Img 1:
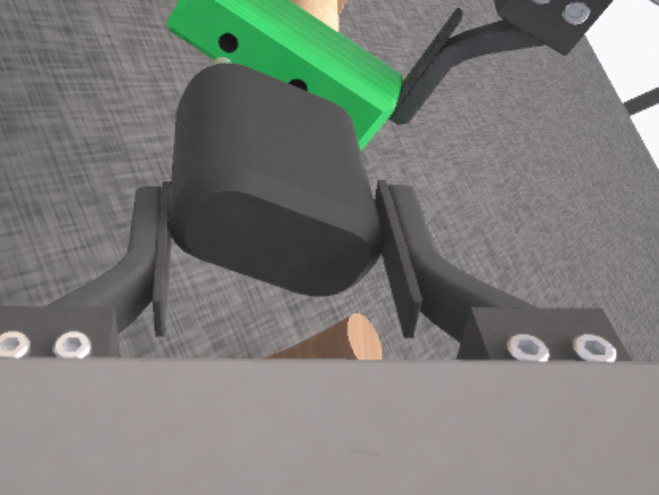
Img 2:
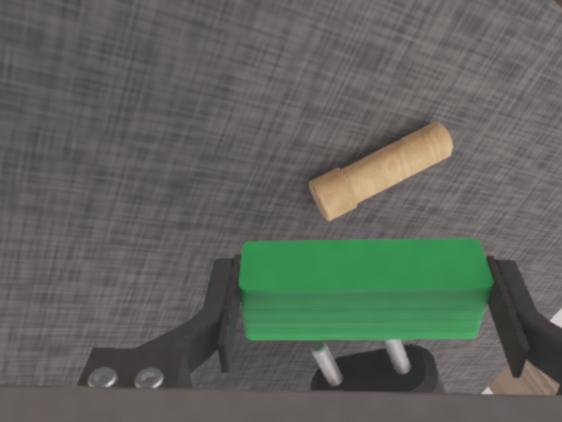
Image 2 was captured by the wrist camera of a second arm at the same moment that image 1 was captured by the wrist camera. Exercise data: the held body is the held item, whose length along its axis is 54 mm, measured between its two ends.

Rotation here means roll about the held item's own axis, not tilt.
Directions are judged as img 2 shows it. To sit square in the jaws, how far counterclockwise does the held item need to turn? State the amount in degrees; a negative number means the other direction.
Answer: -26
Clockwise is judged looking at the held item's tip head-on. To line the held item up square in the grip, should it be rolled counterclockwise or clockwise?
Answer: Clockwise
